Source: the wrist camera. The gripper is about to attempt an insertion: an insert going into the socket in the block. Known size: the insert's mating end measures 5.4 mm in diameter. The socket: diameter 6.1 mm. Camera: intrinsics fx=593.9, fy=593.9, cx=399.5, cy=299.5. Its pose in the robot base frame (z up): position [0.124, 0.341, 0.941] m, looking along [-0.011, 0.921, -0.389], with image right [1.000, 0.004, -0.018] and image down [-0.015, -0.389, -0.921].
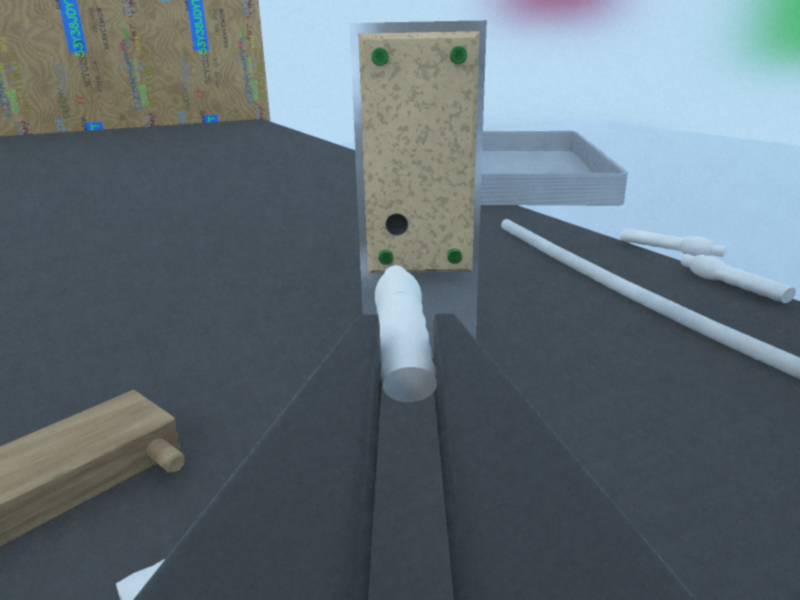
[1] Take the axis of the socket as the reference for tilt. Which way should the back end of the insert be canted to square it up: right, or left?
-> It should be canted left.
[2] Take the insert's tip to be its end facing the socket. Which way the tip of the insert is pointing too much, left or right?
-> It points too much to the left.
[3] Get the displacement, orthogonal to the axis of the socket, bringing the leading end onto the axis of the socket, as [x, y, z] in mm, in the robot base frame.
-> [0.0, 0.0, 1.5]
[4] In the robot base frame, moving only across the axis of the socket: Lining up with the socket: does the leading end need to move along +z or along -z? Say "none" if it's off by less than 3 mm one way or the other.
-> none
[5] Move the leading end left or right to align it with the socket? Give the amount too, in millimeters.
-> 0 mm
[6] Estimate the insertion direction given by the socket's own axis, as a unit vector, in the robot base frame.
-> [0.00, 1.00, 0.00]
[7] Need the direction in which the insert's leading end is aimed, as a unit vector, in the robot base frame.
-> [-0.06, 1.00, 0.00]
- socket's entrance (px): (396, 224)
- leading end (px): (395, 276)
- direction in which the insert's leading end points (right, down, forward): [-0.05, -0.39, 0.92]
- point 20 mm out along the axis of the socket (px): (396, 246)
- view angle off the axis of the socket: 16°
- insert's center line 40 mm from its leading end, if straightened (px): (392, 361)
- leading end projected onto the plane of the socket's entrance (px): (396, 229)
